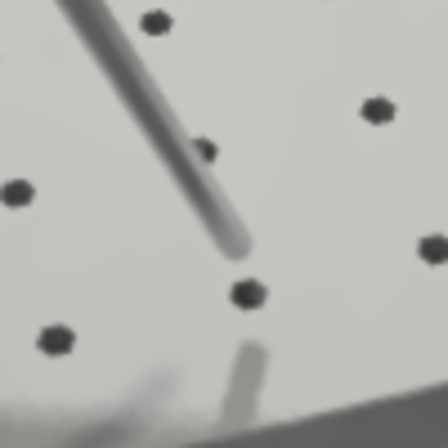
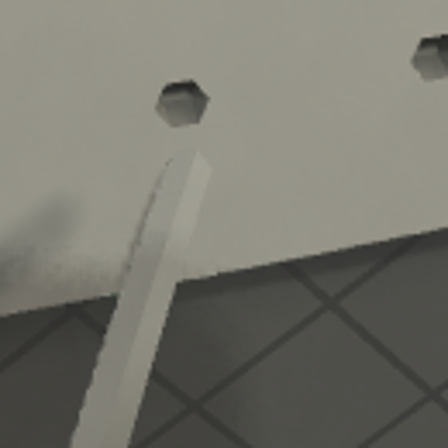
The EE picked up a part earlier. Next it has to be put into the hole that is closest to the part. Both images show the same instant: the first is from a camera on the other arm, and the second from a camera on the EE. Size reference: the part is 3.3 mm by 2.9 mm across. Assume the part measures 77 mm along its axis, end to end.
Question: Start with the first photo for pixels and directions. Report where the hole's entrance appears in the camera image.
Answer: (248, 294)
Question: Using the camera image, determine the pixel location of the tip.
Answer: (238, 249)
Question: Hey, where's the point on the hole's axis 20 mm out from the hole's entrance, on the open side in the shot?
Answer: (243, 162)
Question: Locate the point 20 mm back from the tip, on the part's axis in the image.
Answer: (156, 121)
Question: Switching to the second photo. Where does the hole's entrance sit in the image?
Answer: (182, 104)
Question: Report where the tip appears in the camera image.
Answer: (188, 167)
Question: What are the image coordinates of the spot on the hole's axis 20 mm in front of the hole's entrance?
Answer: (232, 253)
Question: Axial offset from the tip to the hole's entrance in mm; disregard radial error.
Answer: 8.2 mm
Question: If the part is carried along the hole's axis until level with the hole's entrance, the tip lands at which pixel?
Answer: (170, 111)
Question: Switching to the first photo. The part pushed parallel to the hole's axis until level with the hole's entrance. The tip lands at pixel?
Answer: (240, 299)
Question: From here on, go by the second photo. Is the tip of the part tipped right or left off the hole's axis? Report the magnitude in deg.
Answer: 17.8° right
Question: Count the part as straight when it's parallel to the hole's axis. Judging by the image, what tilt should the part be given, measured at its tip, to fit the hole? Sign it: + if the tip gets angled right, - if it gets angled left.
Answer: -17.8°
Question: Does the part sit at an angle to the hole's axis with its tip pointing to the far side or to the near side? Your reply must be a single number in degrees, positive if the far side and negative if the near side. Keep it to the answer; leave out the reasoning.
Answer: 5.9
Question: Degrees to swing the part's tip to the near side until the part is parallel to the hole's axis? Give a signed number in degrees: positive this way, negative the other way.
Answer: 5.9
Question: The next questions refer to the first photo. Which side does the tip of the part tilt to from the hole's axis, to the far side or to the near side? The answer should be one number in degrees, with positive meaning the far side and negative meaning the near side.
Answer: 1.5
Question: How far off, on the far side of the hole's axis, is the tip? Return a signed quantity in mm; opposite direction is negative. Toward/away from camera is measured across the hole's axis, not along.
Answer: -0.6
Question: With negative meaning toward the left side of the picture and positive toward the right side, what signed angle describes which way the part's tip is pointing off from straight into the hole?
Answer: +18.6°
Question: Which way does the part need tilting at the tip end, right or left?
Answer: Left
